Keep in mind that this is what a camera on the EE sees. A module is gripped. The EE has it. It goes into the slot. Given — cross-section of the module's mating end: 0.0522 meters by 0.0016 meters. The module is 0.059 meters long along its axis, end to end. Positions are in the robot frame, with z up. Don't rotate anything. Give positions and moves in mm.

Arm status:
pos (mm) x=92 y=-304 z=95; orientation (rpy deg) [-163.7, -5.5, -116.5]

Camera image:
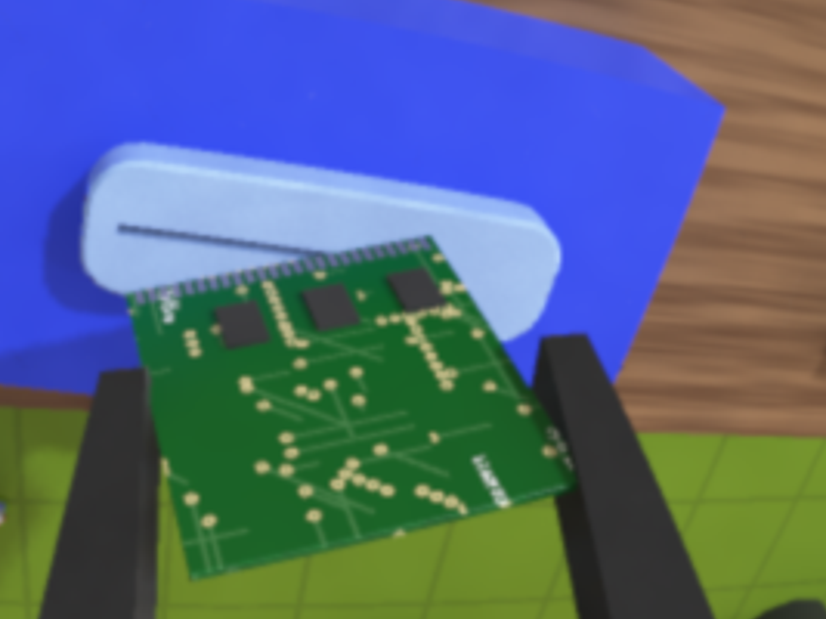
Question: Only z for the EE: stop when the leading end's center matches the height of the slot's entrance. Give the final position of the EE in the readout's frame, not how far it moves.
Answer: x=92 y=-304 z=77
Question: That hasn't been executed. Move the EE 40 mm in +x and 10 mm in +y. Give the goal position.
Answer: x=132 y=-294 z=95
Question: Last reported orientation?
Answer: [-163.7, -5.5, -116.5]
